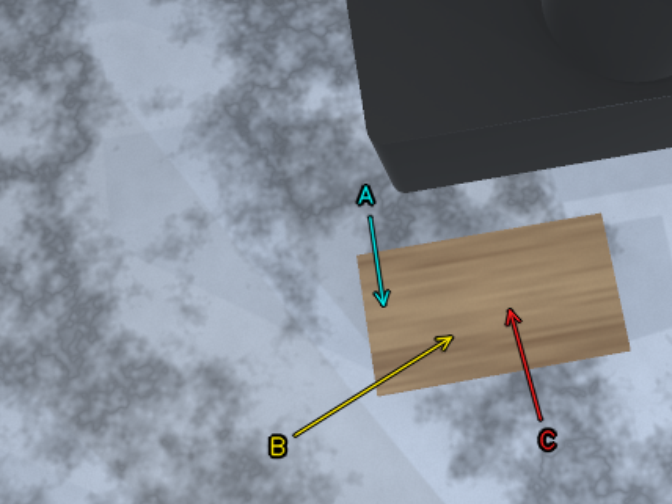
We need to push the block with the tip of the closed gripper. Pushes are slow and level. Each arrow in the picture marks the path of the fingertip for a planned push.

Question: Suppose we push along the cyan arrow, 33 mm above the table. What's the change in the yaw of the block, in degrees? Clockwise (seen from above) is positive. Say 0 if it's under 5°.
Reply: -20
